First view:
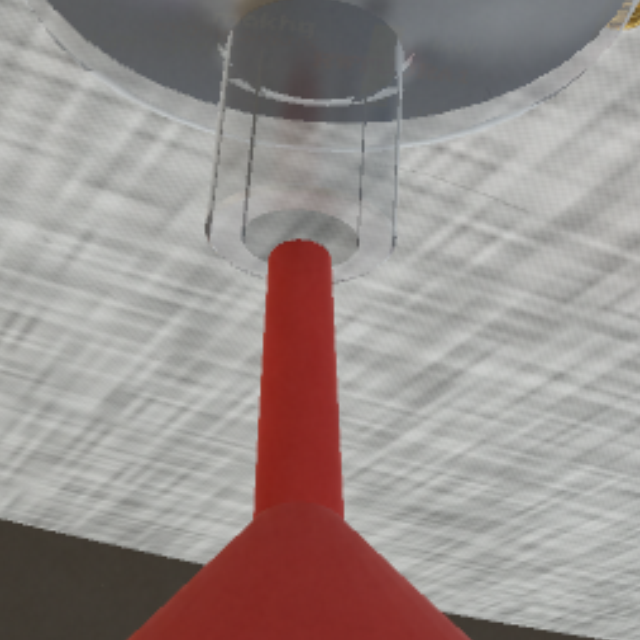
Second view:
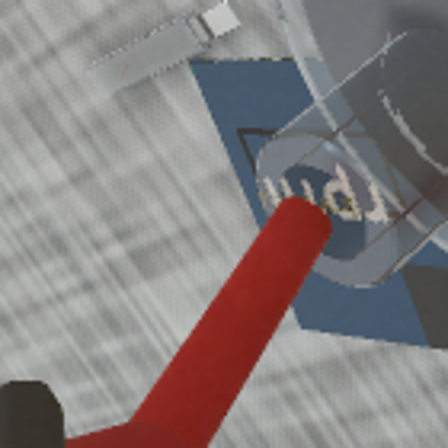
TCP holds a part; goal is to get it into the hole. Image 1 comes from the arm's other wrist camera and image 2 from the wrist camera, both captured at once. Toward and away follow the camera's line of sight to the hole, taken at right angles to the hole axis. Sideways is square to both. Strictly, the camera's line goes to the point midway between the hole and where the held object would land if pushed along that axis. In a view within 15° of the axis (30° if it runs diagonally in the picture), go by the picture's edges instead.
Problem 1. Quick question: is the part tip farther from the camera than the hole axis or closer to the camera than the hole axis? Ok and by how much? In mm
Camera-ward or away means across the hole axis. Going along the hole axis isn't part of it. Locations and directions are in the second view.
0.3 mm farther
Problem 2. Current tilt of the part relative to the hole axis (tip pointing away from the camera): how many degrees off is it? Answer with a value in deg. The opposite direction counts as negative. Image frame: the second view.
1
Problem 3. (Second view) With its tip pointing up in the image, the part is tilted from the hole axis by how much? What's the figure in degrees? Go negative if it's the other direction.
15
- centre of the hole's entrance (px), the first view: (300, 240)
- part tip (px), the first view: (300, 261)
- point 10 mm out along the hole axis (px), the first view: (292, 354)
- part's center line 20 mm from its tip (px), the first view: (298, 468)
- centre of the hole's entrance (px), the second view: (322, 213)
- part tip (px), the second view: (305, 218)
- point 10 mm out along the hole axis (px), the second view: (245, 278)
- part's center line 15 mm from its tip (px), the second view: (221, 351)
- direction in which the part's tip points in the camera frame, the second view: [0.54, -0.72, 0.43]
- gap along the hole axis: 1.6 mm
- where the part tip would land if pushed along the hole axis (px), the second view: (316, 209)
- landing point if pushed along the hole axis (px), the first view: (301, 244)
